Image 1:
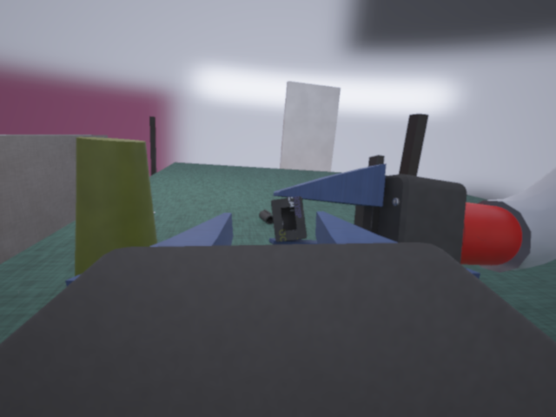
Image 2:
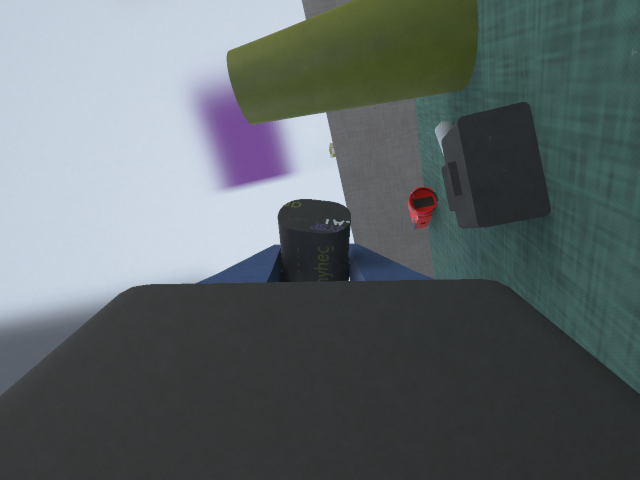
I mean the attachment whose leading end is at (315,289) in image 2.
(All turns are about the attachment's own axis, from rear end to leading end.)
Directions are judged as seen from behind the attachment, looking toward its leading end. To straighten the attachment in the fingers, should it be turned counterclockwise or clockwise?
counterclockwise
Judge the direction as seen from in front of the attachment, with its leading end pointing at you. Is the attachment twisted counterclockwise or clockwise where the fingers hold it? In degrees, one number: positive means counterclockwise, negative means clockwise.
+12
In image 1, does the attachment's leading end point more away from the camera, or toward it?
toward
